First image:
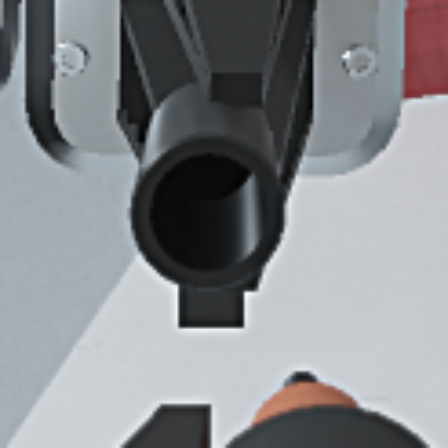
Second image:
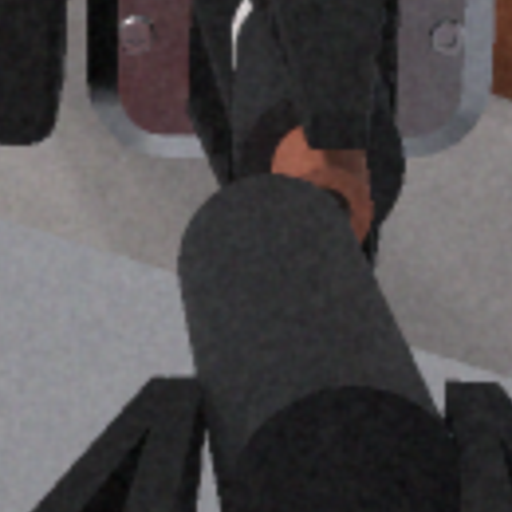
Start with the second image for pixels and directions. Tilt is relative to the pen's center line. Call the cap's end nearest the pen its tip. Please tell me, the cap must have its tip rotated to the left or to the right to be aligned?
To the right.
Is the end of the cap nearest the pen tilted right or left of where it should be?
left
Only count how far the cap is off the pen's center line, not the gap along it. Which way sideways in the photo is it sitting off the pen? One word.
left
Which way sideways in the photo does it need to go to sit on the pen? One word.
right
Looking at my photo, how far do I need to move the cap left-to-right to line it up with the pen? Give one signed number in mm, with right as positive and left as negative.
+4.4 mm
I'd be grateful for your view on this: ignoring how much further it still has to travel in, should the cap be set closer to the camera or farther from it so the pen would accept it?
farther
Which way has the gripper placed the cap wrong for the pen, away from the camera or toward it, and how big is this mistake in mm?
Toward the camera, 6.4 mm.
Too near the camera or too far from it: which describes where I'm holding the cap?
Too near the camera.
